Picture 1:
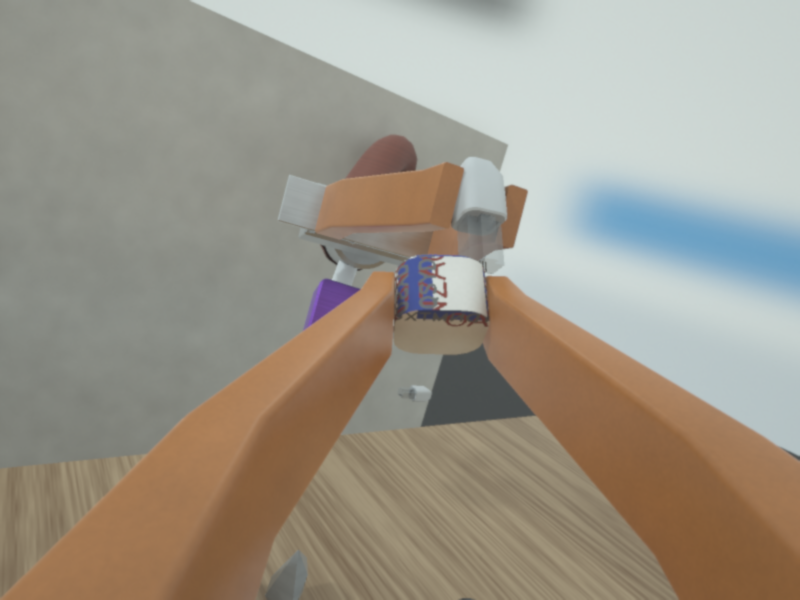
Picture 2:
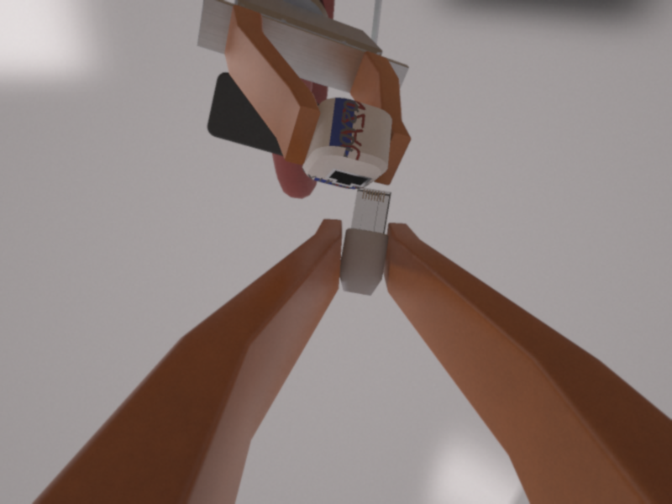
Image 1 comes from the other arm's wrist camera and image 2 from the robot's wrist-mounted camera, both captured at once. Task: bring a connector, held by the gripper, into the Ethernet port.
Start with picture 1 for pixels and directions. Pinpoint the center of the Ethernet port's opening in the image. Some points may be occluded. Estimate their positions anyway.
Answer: (448, 273)

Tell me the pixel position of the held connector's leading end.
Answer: (481, 267)

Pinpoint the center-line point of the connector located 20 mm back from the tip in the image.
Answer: (477, 209)

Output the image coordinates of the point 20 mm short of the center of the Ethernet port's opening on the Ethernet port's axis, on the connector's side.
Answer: (445, 220)

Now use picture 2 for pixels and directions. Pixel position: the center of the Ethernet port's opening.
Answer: (348, 178)

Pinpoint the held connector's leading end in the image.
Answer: (373, 191)

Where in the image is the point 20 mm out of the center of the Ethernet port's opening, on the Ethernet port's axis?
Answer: (341, 233)

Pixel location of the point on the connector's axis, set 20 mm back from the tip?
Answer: (364, 247)

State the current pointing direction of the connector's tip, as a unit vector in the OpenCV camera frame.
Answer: [0.17, -0.98, 0.10]

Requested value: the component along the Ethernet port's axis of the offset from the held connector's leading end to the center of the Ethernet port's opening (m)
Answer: 0.0023

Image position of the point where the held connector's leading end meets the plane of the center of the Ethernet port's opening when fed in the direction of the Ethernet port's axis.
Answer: (374, 185)

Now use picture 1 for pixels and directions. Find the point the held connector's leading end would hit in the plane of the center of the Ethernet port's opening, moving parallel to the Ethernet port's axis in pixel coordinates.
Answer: (482, 273)

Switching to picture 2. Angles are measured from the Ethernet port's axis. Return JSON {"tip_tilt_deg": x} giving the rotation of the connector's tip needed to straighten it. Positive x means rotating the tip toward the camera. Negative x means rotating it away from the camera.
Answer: {"tip_tilt_deg": -8}

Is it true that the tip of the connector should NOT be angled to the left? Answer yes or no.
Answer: no

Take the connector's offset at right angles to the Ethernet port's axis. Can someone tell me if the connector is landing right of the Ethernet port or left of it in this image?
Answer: It's landing right of it.

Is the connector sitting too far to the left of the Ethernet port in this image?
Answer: No

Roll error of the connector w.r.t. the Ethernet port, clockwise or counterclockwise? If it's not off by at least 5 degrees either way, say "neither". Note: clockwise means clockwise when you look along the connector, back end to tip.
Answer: counterclockwise

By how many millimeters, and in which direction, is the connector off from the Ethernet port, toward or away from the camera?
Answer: 3.9 mm away from the camera

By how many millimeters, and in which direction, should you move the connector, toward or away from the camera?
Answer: 3.9 mm toward the camera
